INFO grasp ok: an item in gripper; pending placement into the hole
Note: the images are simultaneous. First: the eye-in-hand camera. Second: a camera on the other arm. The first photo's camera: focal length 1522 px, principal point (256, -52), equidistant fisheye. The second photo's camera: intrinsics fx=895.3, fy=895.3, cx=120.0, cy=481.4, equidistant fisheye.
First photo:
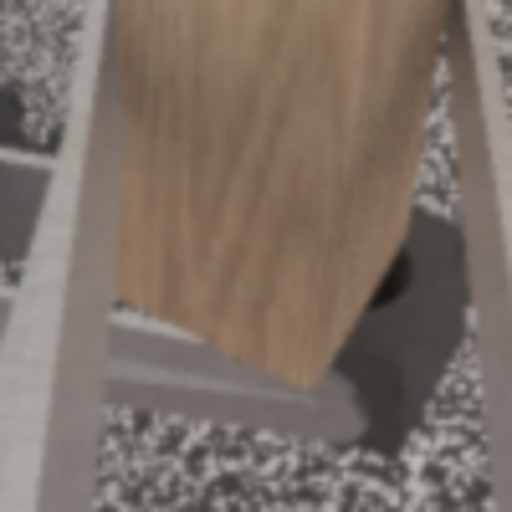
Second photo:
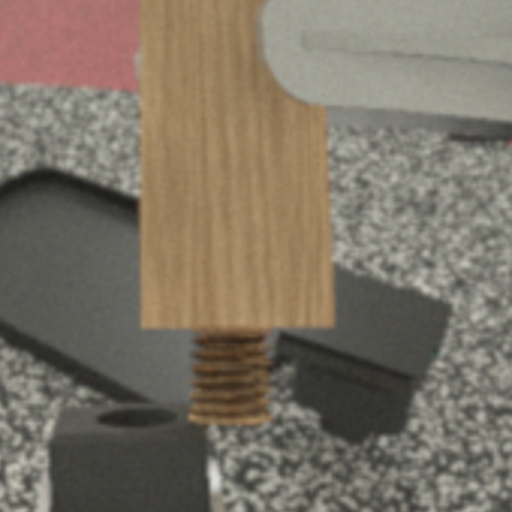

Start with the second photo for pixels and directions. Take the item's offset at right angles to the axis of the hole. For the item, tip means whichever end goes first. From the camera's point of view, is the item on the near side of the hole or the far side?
The near side.
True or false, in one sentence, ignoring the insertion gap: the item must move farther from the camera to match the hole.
True, it must move farther from the camera.
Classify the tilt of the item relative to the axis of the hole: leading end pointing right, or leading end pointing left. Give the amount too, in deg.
Left, 1°
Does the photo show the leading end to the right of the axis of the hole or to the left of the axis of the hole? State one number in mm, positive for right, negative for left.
18
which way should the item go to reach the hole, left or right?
left
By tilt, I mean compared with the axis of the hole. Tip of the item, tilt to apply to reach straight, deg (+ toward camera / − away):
-6°
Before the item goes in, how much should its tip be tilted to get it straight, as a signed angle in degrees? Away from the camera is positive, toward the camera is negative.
+6°
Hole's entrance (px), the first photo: (361, 268)
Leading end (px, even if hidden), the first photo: (255, 322)
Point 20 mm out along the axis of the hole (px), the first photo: (364, 188)
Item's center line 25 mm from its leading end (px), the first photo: (265, 231)
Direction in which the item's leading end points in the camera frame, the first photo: [-0.05, 0.71, 0.70]
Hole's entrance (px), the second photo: (136, 417)
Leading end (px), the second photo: (230, 419)
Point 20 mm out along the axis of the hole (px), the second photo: (132, 316)
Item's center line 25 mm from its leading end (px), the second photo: (229, 285)
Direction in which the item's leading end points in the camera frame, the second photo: [0.02, 0.98, 0.21]
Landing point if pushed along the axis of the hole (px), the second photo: (230, 426)
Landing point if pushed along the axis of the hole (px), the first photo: (256, 327)
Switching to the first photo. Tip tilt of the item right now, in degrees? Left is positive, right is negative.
+5°
